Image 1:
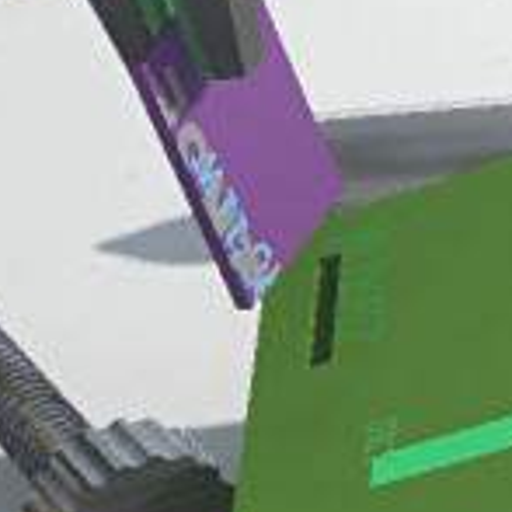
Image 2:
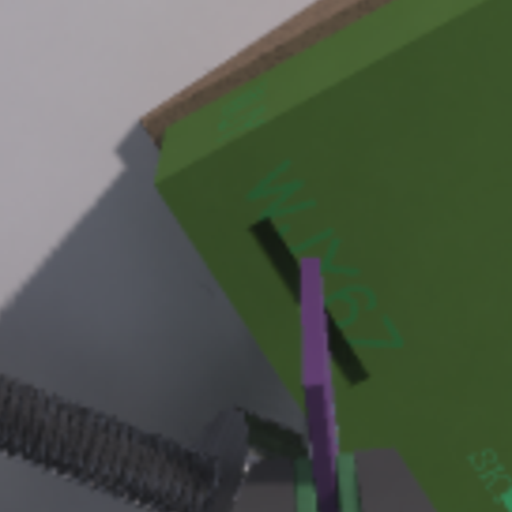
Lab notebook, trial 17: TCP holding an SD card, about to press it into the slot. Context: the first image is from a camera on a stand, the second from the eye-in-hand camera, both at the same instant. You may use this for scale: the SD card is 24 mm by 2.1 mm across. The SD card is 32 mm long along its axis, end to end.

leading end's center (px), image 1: [292, 249]
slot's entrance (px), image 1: [324, 308]
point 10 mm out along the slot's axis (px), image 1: [292, 237]
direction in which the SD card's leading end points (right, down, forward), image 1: [0.38, 0.82, 0.42]
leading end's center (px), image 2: [319, 350]
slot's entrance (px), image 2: [309, 303]
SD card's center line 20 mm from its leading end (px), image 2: [323, 433]
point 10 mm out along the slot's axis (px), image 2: [310, 339]
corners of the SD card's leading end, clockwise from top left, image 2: [300, 257], [318, 256], [337, 440], [320, 442]
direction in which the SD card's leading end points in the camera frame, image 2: [0.00, -0.32, 0.95]
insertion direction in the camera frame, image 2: [0.00, -0.32, 0.95]
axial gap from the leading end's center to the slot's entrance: 9 mm
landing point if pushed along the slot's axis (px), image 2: [318, 317]
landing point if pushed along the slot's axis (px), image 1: [323, 317]

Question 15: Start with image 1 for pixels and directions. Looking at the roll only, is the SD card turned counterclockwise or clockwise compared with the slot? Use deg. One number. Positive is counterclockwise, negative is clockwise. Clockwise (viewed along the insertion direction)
-25

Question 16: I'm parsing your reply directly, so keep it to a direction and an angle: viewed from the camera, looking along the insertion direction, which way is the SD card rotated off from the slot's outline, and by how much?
clockwise 25°

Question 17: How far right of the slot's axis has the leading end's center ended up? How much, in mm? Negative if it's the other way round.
-1

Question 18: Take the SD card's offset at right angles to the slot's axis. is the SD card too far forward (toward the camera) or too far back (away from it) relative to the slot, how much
too far forward, 2 mm

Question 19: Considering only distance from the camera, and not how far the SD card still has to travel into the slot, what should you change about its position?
Move it farther from the camera

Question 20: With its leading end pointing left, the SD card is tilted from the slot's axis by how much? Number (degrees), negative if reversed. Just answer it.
0

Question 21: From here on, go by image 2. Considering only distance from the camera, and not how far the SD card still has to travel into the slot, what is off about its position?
It is too far from the camera

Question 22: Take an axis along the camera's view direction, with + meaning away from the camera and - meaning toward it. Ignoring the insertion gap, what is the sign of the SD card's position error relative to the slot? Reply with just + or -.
+
